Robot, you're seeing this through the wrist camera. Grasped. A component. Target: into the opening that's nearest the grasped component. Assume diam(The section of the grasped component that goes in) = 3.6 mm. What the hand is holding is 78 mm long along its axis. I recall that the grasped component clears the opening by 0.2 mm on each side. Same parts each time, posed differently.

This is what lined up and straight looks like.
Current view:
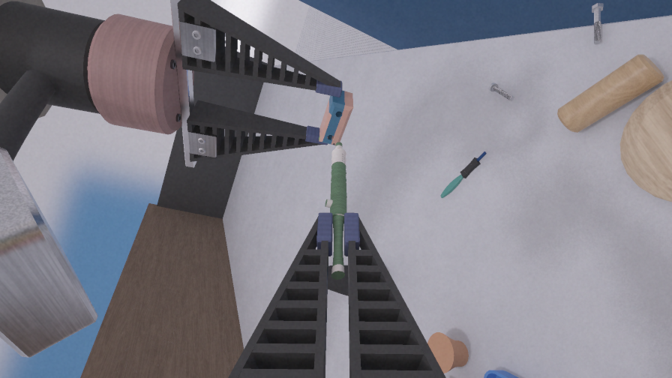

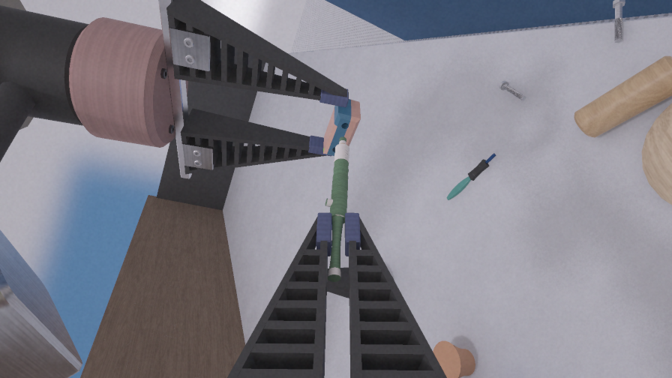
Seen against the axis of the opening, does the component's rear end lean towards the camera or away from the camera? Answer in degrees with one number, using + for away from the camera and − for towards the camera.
2
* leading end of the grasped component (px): (342, 139)
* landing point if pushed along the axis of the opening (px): (342, 126)

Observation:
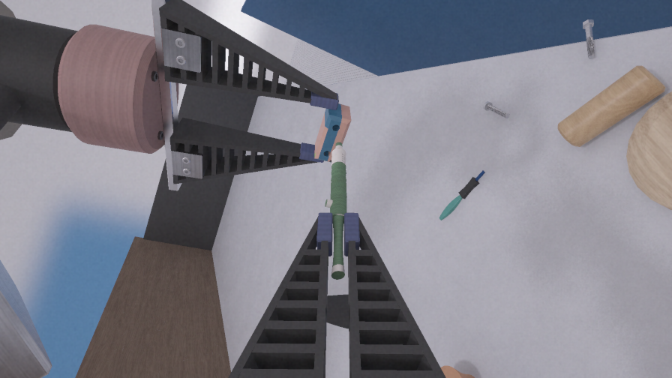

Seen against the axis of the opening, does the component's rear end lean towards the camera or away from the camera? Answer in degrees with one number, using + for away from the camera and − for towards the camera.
5
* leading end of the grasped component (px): (338, 144)
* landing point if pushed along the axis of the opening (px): (338, 134)

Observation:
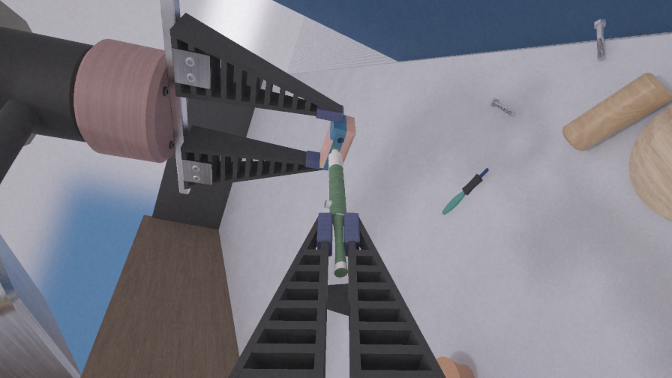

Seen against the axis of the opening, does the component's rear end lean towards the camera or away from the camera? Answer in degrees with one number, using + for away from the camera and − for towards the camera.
-2
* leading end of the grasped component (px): (335, 149)
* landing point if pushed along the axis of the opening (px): (334, 137)
